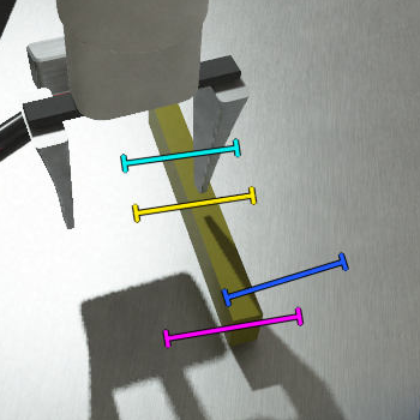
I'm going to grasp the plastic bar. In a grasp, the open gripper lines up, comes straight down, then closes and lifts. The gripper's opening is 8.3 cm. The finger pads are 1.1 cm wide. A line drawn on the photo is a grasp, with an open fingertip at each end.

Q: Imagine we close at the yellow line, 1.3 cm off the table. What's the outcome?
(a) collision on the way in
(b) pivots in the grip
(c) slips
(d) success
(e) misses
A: d
